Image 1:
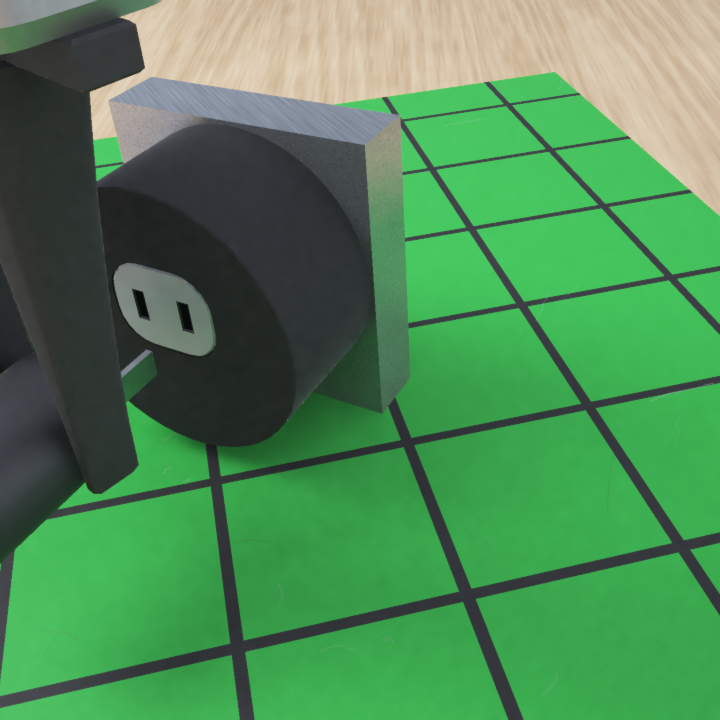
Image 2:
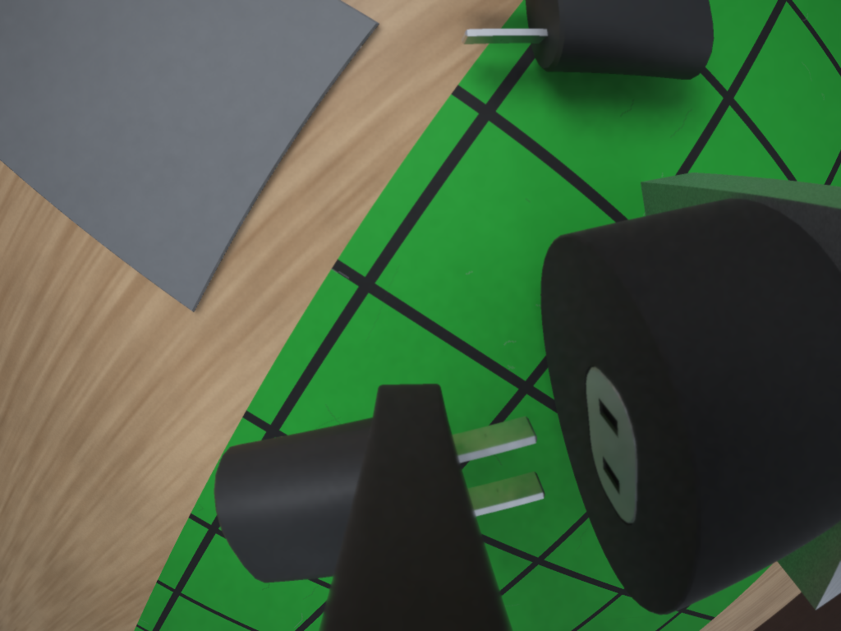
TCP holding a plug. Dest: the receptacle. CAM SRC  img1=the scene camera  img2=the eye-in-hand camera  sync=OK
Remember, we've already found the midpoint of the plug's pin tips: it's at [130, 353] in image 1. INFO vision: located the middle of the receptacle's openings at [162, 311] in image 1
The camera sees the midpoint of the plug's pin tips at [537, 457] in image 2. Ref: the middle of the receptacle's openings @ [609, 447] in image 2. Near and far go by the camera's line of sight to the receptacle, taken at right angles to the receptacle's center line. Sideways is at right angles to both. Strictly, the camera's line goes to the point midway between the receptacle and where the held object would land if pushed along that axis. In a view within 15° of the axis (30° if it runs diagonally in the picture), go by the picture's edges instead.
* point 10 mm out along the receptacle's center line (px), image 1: [134, 335]
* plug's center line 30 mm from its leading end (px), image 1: [30, 438]
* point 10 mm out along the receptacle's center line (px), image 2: [555, 464]
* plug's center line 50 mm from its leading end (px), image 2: [269, 512]
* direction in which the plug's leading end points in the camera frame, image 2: [0.97, -0.24, -0.04]
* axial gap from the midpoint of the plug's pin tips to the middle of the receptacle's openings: 12 mm
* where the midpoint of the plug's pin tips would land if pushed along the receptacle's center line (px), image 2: [603, 437]
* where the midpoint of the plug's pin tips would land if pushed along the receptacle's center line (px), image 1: [166, 322]

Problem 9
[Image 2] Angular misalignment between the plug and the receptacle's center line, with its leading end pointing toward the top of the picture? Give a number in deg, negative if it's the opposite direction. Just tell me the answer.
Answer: 0

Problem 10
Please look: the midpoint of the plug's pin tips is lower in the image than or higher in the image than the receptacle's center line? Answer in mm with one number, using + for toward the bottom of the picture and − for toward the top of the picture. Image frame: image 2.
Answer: -2

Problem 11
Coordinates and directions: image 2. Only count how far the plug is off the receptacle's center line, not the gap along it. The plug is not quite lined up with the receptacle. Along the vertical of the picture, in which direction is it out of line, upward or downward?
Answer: Upward

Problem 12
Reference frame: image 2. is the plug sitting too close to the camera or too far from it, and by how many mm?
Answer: too far from the camera, 3 mm

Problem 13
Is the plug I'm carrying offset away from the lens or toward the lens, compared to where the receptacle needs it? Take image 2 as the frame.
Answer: It's offset away from the lens.

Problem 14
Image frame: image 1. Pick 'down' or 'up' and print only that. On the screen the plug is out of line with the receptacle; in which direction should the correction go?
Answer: up

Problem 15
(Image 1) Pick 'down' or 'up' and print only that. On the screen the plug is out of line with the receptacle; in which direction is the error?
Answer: down
